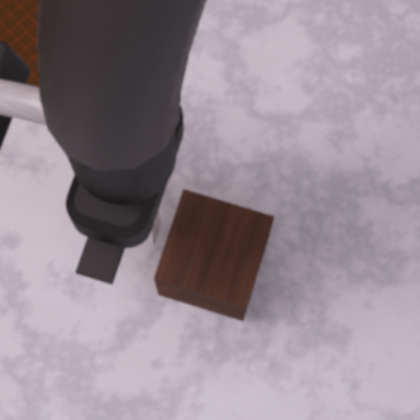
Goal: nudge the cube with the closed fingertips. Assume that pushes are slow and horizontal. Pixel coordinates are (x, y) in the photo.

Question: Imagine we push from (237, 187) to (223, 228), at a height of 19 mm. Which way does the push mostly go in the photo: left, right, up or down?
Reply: down

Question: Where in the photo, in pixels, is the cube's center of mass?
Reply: (214, 257)

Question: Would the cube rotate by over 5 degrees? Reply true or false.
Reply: false
